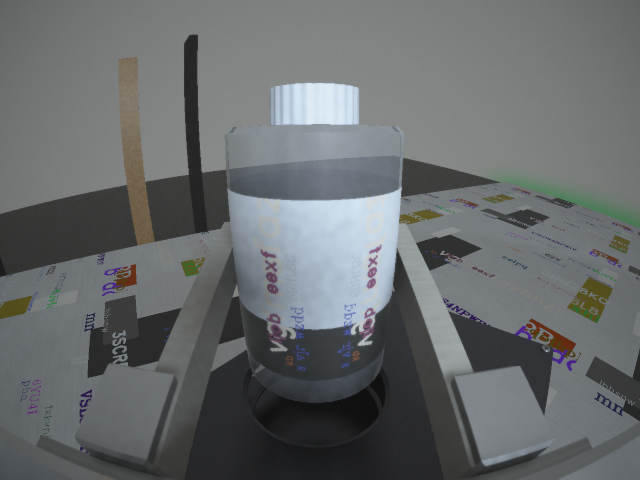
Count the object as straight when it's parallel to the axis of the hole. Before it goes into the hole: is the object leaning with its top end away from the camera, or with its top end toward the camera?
away
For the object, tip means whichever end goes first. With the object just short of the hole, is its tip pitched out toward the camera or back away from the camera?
Out toward the camera
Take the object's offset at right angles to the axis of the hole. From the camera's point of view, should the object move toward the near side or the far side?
Toward the near side.
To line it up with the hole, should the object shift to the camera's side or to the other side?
the camera's side
